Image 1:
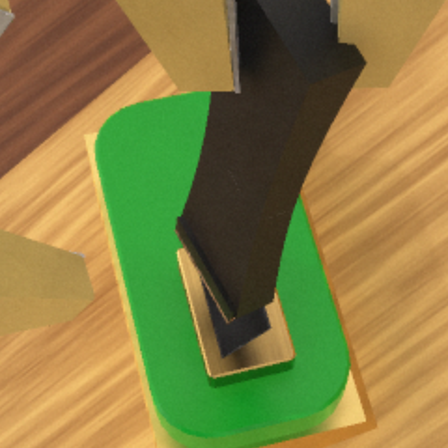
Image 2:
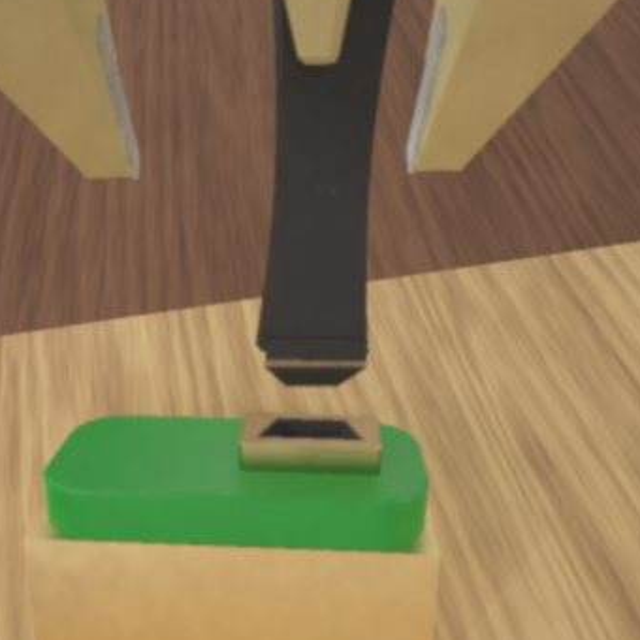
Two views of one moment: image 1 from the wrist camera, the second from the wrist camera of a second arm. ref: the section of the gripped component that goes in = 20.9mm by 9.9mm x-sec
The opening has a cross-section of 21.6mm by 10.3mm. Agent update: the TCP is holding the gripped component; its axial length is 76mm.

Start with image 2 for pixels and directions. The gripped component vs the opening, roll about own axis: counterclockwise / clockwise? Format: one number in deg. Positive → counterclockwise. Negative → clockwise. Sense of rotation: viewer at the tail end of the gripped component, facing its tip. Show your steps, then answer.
Across its tip, its midline runs from (282, 383) to (334, 383)
Matched to the opening, that would run from (282, 381) to (335, 385)
So it's rolled about 14° counterclockwise
Final answer: 14
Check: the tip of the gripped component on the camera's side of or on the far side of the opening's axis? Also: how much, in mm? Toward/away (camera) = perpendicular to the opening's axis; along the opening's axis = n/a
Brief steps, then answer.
Image 2: tip at (309, 383), opening at (310, 428)
Image 1: tip at (221, 277), opening at (235, 301)
Let g be the gap along the axis, d the offset away from image 2's camera, and s the offset to the right in image 2
s ≈ -0.6 mm
In image 2 it looks 9.3 mm out along the axis: 0.92 g + 0.39 d = 9.3
In image 1 it looks -2.6 mm across the axis (right is positive): 0.97 d + 0.26 s = -2.6
Solving: g = 11.2 mm, d = -2.5 mm
Final answer: camera's side, 2.5 mm
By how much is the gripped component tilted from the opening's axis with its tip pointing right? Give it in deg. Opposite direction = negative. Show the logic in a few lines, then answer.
Tip at (309, 383)
50 mm back along its center line: (324, 128)
If it were straight, that would be at (315, 127)
The difference has a component of 9.3 px right
At about 5.35 px/mm, that's 9.3 / 5.35 = 1.7 mm
Its tail end leans asin(1.7 / 50) = 2° that way, so its tip points left
Final answer: -2
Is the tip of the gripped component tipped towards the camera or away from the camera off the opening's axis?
towards
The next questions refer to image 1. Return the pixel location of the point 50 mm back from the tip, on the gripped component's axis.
(260, 127)
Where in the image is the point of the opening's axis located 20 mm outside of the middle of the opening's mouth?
(235, 256)
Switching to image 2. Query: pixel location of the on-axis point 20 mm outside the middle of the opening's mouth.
(312, 339)
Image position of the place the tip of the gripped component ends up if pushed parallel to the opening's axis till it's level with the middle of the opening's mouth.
(307, 433)
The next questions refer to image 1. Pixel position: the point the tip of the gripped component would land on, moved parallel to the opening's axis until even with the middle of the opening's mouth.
(222, 302)
